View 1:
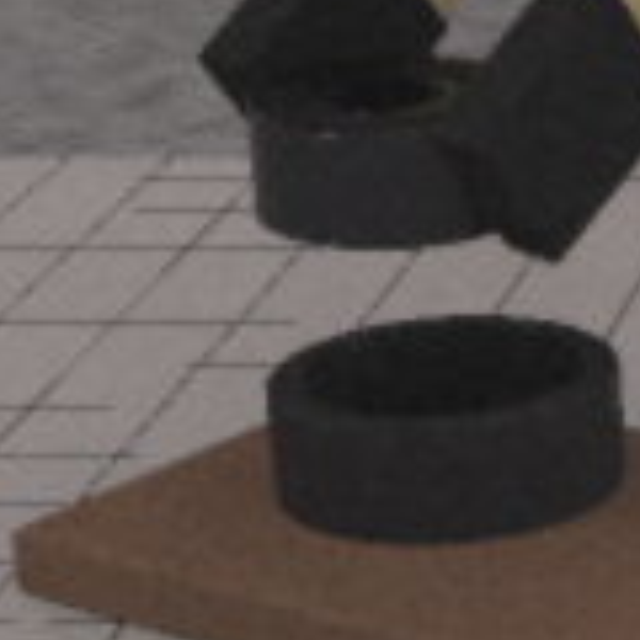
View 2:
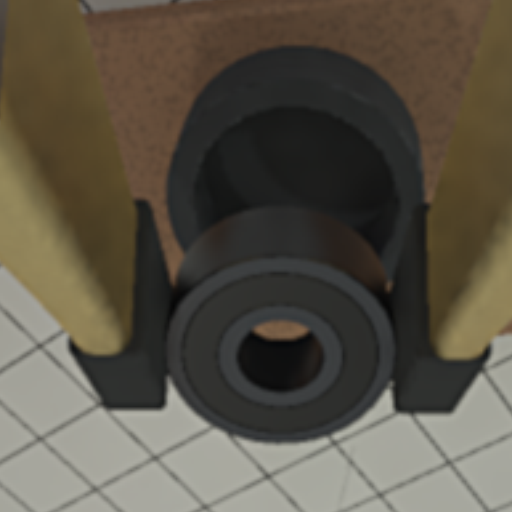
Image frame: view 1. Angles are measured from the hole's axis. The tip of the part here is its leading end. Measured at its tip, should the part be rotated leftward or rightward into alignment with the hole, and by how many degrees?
Rightward, 2°
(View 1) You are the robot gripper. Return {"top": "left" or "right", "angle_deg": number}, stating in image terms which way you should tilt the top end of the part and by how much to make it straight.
{"top": "left", "angle_deg": 2}
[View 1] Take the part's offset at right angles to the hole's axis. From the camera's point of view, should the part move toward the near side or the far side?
Toward the far side.
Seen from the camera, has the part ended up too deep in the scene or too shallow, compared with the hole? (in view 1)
Too shallow
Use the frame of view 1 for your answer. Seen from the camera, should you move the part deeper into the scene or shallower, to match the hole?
Deeper
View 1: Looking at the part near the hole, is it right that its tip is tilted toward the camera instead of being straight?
No
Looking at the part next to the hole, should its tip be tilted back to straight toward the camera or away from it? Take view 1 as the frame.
Its tip should be tilted back toward the camera.
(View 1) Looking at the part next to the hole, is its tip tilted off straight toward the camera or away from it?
Its tip is tilted off away from the camera.
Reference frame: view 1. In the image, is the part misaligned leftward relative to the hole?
Yes
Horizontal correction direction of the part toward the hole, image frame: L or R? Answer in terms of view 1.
R
